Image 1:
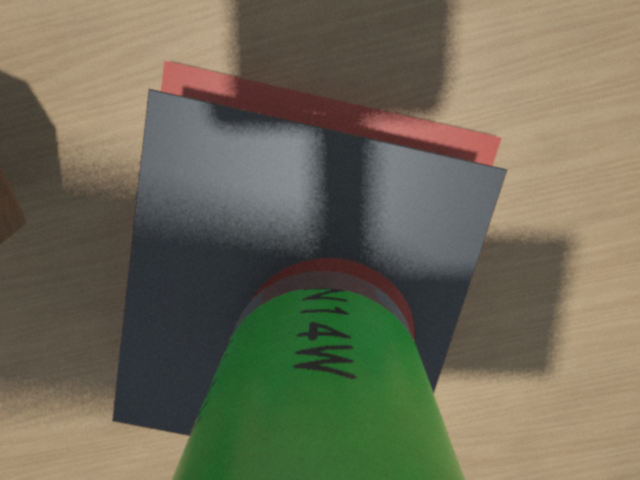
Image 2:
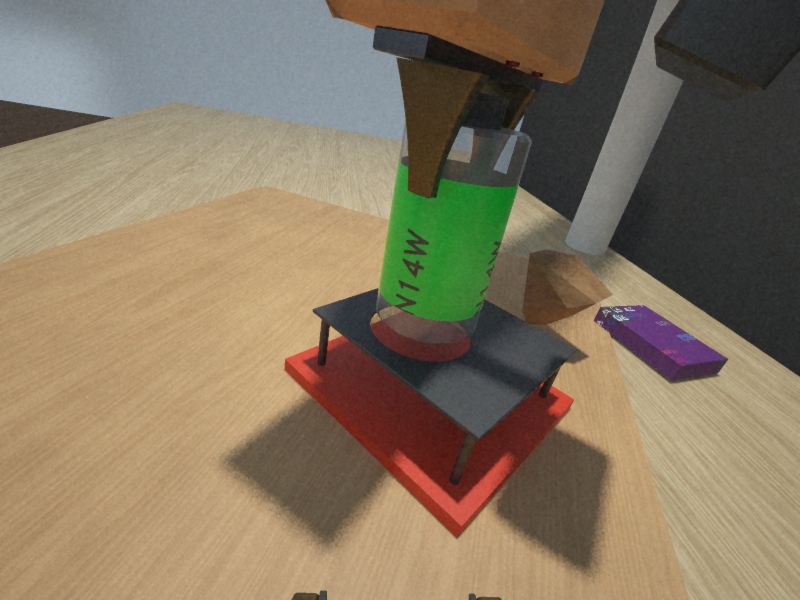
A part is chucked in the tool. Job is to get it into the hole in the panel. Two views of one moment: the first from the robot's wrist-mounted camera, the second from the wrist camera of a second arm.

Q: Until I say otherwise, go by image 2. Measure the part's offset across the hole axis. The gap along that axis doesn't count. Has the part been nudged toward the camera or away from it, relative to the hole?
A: Away from it

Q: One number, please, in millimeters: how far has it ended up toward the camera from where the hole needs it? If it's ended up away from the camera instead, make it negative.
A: -1.8 mm

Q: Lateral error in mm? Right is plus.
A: 0.7 mm
